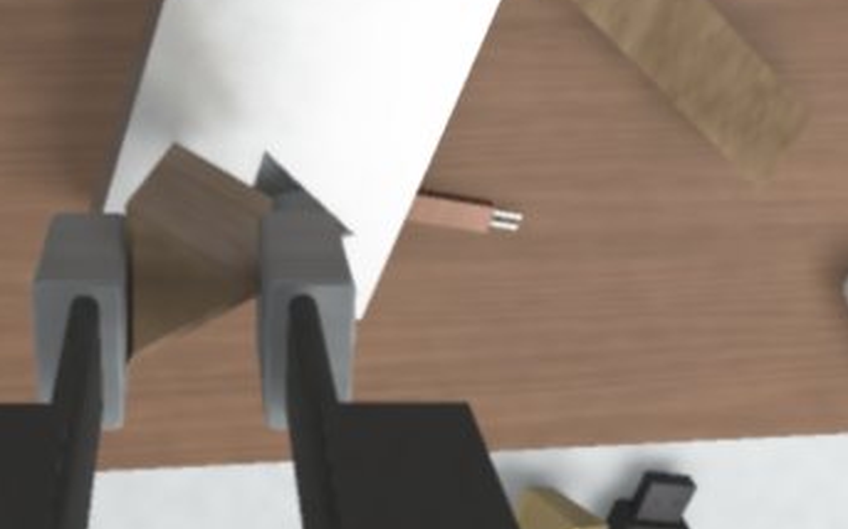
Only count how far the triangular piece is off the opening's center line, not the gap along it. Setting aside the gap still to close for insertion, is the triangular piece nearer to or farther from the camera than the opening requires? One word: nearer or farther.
nearer
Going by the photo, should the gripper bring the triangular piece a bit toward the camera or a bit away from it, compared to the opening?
A bit away from the camera, 16 mm.
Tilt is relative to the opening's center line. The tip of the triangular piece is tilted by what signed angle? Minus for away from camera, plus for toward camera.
-22°
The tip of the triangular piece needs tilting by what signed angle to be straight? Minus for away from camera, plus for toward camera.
+22°
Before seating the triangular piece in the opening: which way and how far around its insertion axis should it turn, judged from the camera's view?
clockwise 16°
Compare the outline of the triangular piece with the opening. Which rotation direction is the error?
Counterclockwise
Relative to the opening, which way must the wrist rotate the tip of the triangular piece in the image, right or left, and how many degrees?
Left, 3 degrees
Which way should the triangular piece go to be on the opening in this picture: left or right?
right
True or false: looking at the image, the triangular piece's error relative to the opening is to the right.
False
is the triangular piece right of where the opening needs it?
no
